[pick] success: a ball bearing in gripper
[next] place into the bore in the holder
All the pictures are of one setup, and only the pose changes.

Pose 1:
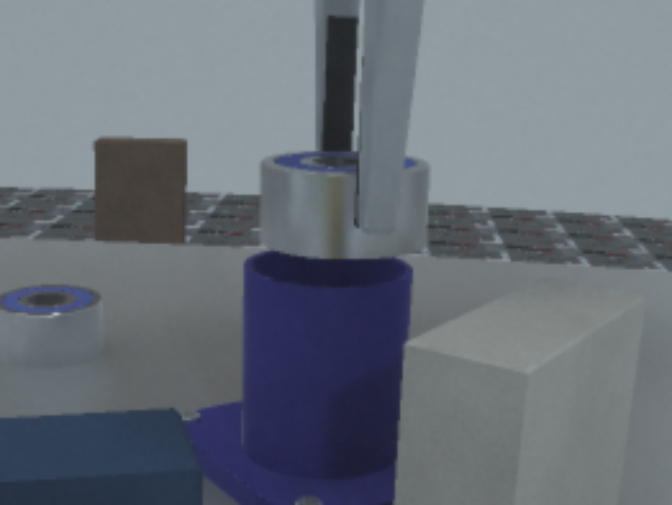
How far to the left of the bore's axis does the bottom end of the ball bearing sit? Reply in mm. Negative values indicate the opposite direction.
-3.0

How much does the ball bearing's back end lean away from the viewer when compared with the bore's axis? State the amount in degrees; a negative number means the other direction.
+1

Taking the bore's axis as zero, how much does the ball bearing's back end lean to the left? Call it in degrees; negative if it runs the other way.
+1

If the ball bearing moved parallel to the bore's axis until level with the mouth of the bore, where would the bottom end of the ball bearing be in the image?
(341, 286)

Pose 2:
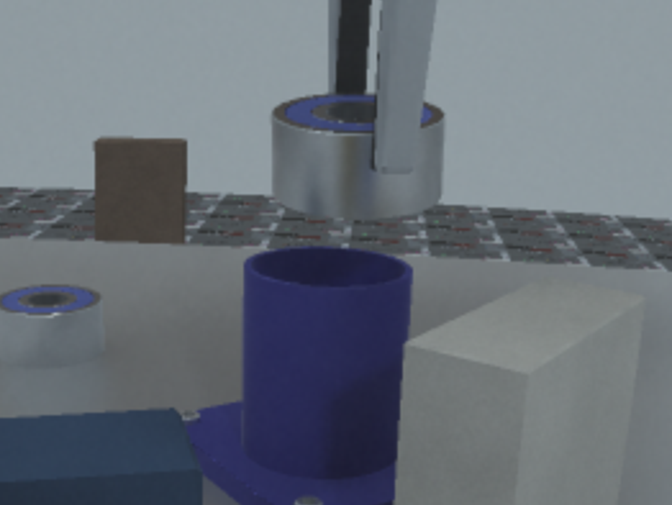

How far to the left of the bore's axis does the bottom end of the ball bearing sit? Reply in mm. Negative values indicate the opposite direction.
-5.3

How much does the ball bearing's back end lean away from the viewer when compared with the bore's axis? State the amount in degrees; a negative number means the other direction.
-8

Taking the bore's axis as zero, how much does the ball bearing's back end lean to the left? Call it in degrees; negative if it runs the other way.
+2

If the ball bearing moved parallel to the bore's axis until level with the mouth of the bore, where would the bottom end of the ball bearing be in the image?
(352, 289)

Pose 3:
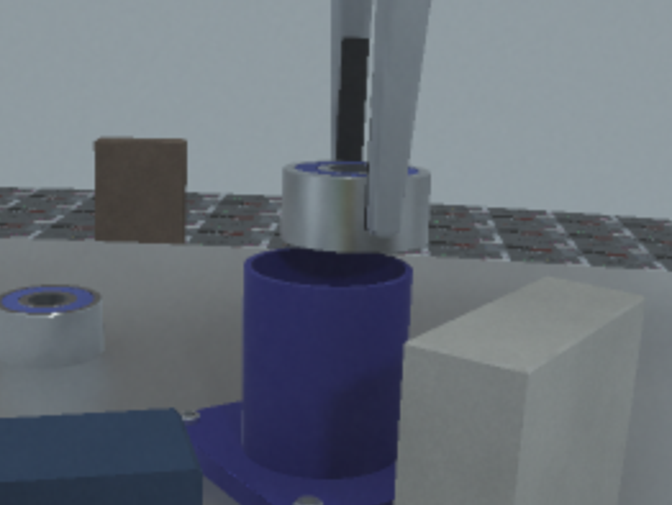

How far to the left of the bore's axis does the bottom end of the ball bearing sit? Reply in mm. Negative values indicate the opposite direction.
-5.5

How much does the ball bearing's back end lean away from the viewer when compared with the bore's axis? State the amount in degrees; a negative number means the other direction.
+2

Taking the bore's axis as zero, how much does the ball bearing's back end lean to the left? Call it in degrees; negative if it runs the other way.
+1

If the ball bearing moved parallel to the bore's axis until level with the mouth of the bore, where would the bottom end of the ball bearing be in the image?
(353, 254)

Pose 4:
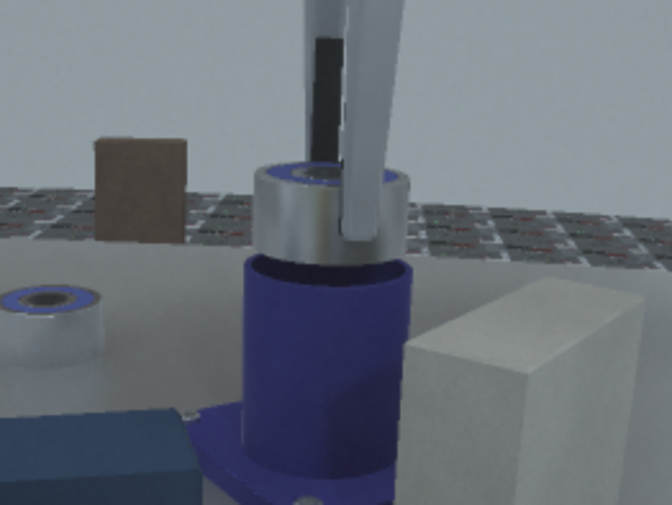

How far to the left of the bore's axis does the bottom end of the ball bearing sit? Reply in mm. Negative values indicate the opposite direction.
0.0

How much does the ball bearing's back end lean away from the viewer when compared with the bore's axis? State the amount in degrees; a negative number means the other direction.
0

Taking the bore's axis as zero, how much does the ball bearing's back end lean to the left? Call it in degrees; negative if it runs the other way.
0

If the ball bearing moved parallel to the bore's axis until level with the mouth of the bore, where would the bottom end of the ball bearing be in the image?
(328, 265)

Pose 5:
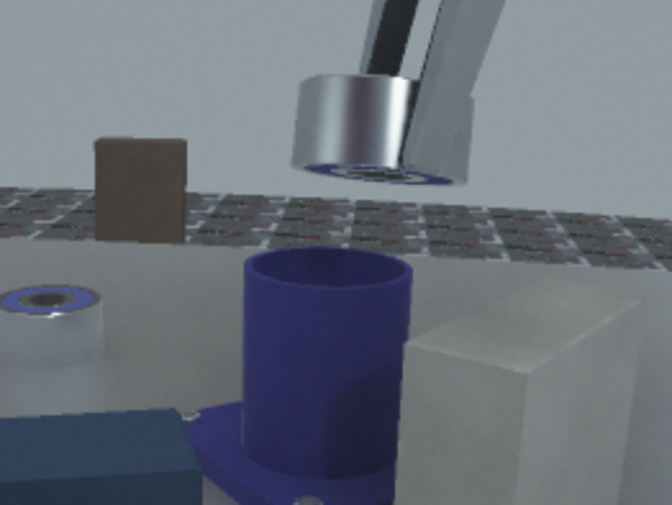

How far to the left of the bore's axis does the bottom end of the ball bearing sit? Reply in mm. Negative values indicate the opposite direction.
-9.4

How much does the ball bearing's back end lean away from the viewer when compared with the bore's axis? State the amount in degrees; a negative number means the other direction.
+15

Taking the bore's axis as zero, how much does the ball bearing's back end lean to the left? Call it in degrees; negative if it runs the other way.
-3

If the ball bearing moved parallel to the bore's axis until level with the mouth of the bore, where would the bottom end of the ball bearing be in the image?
(372, 301)

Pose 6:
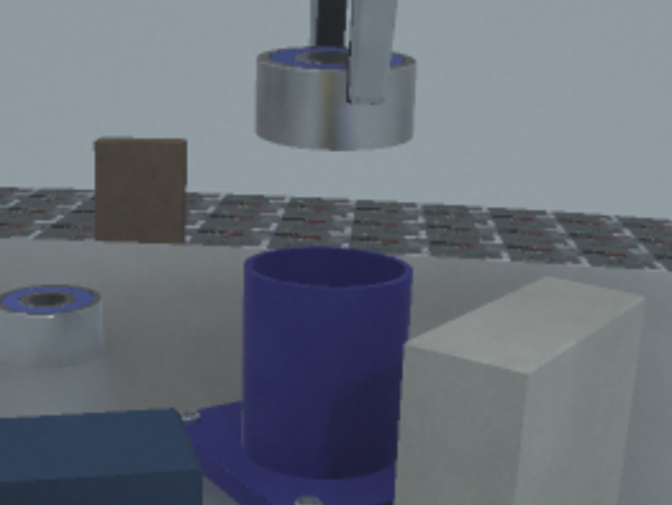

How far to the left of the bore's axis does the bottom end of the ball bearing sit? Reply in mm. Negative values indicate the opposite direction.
-0.1

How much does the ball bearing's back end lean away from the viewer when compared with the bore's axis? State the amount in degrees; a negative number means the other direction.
-6

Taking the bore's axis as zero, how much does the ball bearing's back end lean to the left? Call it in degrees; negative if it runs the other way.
+1

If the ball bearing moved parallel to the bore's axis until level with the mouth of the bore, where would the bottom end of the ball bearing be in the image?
(328, 265)

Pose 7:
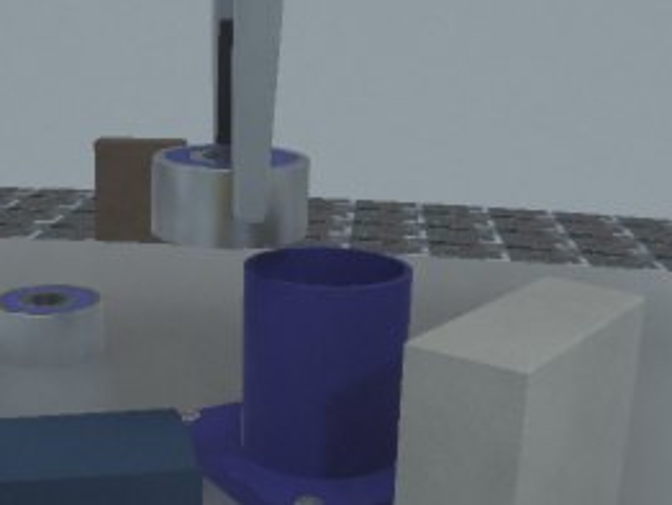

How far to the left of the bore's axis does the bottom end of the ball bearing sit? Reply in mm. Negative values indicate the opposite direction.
+21.8

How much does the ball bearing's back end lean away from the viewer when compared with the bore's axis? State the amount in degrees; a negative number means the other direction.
-1

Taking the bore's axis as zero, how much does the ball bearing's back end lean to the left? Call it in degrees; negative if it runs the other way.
-1

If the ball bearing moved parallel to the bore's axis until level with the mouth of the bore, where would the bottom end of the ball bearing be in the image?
(228, 265)
